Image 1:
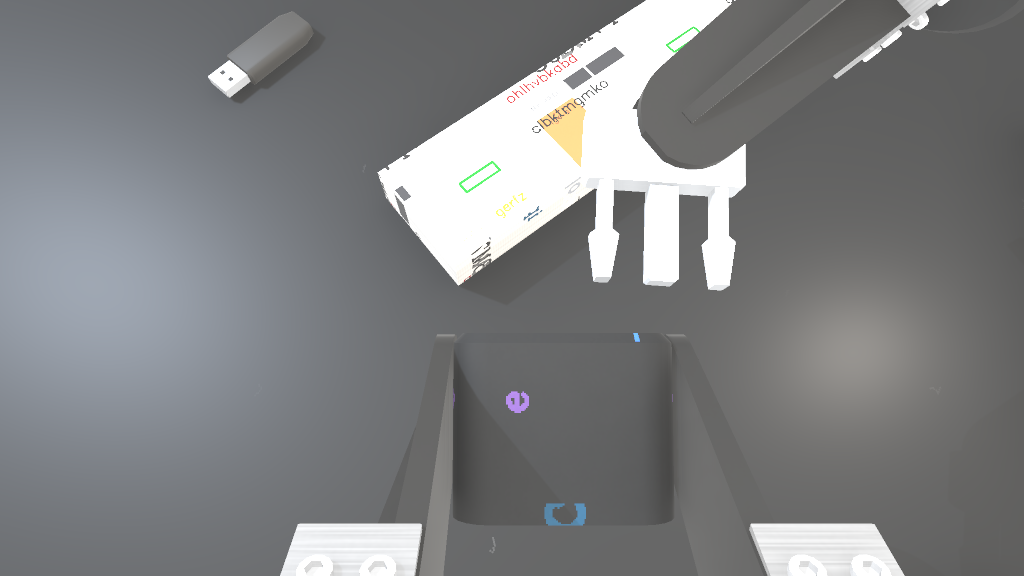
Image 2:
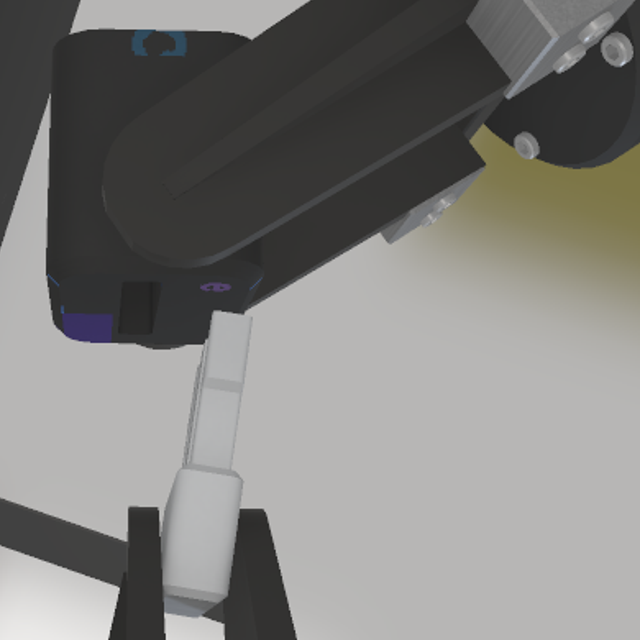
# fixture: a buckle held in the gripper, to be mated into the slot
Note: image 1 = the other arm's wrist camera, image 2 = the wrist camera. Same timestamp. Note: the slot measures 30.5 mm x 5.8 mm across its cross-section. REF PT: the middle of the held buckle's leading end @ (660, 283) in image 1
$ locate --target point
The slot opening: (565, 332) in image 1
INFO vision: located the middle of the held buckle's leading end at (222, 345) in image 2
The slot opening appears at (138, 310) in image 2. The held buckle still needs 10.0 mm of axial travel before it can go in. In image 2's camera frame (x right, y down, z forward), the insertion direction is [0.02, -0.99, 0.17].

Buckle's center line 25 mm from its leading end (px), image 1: (662, 168)
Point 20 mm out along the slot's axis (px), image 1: (565, 242)
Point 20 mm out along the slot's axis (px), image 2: (136, 435)
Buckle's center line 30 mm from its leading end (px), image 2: (191, 558)
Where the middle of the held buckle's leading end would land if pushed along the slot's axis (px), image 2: (222, 276)
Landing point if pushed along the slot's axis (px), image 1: (661, 332)
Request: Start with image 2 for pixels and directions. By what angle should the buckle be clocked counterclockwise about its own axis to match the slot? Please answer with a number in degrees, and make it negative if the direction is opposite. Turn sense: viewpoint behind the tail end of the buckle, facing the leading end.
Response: -1
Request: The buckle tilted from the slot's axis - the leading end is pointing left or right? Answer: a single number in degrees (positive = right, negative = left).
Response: 8
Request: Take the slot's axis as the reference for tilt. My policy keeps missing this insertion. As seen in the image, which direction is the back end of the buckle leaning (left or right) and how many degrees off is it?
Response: Left, 8 degrees
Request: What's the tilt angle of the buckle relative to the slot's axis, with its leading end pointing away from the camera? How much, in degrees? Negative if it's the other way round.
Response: 4
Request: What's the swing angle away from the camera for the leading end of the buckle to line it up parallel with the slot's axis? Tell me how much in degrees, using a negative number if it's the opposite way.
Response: -4
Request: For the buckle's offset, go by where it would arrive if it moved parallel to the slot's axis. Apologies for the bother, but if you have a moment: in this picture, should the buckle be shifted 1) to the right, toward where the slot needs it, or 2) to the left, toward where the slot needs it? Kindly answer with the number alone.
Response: 2
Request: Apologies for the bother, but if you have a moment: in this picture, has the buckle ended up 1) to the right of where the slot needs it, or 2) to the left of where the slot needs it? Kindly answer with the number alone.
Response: 1
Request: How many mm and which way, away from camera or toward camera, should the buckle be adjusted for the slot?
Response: 17 mm away from the camera.
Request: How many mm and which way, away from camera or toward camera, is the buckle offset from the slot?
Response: 17 mm toward the camera.
